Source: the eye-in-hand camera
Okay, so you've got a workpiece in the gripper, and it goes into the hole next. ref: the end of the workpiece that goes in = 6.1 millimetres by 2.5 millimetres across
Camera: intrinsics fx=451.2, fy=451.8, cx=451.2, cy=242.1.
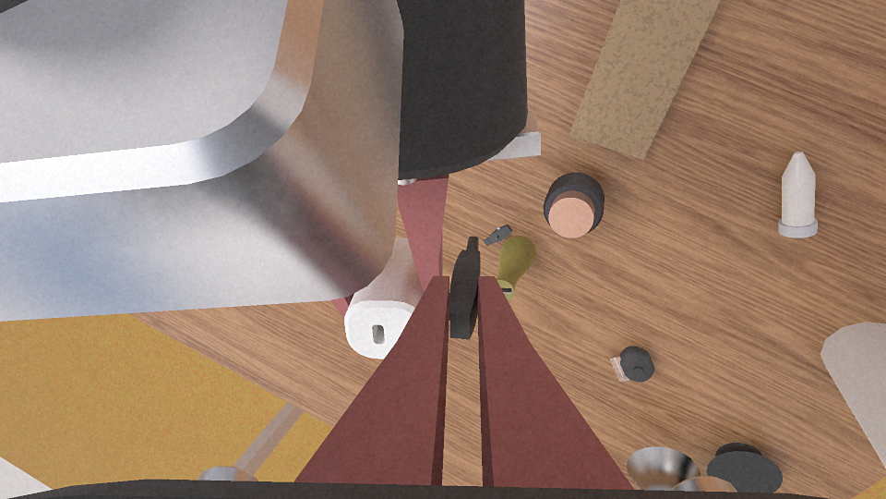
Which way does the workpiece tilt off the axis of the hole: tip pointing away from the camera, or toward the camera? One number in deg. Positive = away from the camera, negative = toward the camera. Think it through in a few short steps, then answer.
Tip at (473, 246)
20 mm back along its center line: (464, 301)
If it were straight, that would be at (473, 293)
The difference has a component of 9.8 px away from the camera
At about 4.14 px/mm, that's 9.8 / 4.14 = 2.4 mm
Its rear end leans asin(2.4 / 20) = 7° that way, so its tip points toward the camera
So: -7
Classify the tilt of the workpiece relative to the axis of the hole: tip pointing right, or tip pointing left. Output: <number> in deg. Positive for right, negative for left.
+4
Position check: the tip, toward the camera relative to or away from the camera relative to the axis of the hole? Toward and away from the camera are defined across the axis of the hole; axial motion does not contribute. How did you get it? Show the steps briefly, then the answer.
Tip at (473, 246), hole at (378, 334)
Gap along the axis ≈ 5.2 mm
Pushed straight in, it lands at (473, 236)
Its miss has a component of 112.9 px toward the camera
Scale that way ≈ 3.12 px/mm
Offset = 112.9 / 3.12 = 36.2 mm
So: Toward
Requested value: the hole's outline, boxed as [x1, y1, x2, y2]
[372, 324, 384, 344]
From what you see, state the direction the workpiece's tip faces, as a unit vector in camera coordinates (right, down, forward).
[0.14, -0.55, 0.82]
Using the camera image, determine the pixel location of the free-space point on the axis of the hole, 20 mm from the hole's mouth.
(362, 387)
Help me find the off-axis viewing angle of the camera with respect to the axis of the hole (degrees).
41
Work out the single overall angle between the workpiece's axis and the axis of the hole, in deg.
8
